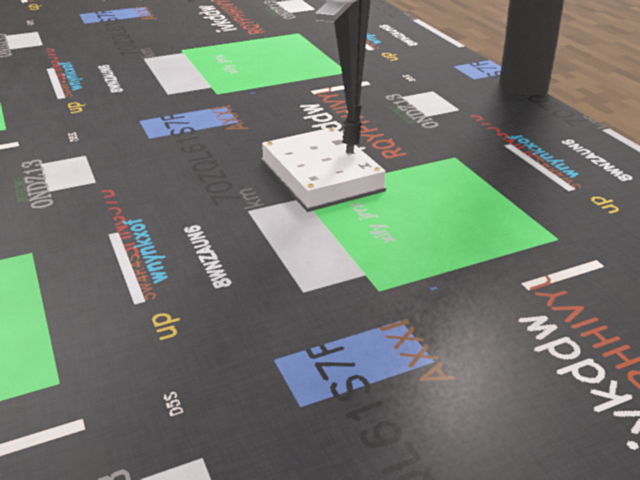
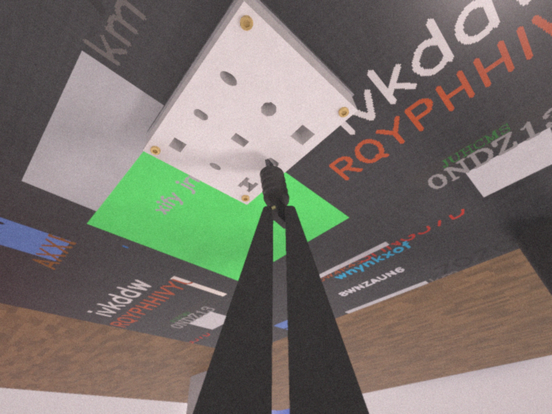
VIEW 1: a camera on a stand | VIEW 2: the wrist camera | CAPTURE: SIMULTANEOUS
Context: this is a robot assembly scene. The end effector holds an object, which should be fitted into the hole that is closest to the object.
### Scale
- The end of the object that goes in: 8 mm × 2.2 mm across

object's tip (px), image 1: (349, 153)
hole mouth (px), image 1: (351, 153)
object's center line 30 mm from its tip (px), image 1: (352, 122)
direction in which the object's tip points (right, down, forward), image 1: [-0.09, 0.85, 0.52]
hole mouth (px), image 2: (273, 161)
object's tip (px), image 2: (269, 162)
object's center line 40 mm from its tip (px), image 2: (279, 213)
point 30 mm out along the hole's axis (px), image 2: (275, 196)
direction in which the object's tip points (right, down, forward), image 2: [-0.15, -0.78, 0.61]
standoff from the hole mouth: 2 mm
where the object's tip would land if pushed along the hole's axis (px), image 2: (269, 160)
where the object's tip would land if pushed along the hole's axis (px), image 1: (349, 154)
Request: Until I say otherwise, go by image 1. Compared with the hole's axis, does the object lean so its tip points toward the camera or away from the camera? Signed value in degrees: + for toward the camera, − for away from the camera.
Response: 4
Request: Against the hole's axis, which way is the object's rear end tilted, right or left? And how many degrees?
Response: right, 4°
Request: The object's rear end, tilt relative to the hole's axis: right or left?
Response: right
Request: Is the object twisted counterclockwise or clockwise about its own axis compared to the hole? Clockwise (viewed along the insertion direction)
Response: clockwise
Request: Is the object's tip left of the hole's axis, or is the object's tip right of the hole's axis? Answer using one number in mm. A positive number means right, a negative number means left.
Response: -2
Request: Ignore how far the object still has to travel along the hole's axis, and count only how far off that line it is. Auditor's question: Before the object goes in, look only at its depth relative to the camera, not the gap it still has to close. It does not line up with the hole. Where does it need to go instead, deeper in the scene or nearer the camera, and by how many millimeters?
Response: Deeper in the scene, 2 mm
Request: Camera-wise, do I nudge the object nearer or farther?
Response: farther
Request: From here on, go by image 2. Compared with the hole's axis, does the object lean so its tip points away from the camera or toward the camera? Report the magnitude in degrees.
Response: toward, 3°
